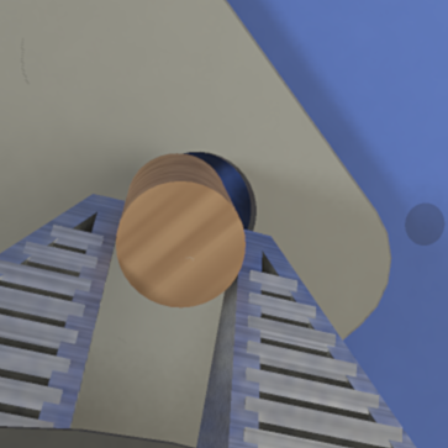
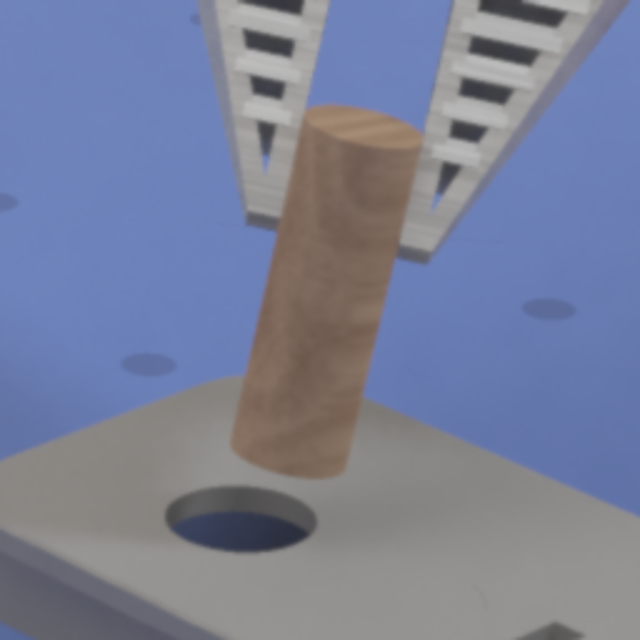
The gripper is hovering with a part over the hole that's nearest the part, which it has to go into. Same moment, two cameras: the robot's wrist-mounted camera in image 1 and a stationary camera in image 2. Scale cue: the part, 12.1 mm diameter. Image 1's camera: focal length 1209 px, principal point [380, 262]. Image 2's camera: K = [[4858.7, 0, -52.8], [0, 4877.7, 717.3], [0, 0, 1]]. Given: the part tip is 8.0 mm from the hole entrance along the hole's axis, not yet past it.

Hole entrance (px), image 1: [198, 211]
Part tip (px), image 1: [177, 202]
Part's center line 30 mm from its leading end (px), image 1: [180, 237]
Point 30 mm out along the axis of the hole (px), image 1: [254, 233]
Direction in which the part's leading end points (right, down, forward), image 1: [-0.17, -0.16, 0.97]
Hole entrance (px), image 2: [240, 518]
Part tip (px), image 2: [288, 454]
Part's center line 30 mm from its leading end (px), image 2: [352, 175]
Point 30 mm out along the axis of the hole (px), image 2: [254, 246]
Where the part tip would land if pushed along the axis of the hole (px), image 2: [284, 525]
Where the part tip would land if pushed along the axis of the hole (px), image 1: [165, 198]

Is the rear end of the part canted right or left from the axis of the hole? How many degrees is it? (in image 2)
Right, 9.3°

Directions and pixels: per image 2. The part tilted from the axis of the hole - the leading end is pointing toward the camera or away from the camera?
Toward

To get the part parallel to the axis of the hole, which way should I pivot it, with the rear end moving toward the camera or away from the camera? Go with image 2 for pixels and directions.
Toward

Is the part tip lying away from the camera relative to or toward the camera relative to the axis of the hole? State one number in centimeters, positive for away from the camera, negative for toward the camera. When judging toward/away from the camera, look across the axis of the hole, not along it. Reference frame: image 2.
-0.11

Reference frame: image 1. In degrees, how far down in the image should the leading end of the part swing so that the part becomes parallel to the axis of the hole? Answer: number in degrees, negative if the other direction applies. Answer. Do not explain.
+2.4
